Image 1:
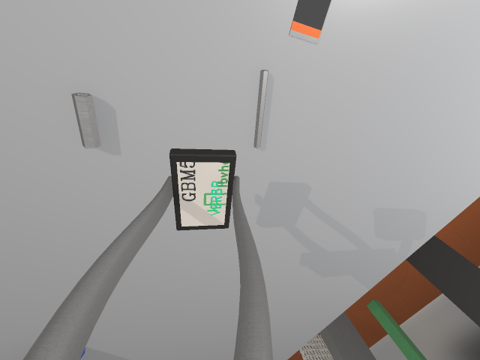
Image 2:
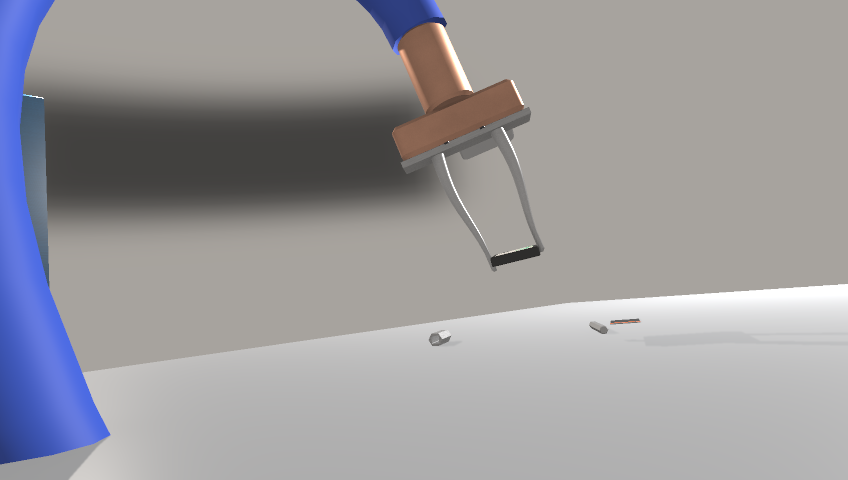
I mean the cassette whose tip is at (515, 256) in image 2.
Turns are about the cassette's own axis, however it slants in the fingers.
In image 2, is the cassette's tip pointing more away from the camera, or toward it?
toward

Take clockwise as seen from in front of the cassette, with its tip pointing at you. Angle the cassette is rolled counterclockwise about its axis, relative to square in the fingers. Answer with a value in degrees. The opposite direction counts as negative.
-9

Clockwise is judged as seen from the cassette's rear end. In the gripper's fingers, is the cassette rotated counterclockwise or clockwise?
counterclockwise

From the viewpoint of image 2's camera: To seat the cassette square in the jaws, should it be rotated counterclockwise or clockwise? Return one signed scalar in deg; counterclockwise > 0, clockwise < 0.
9
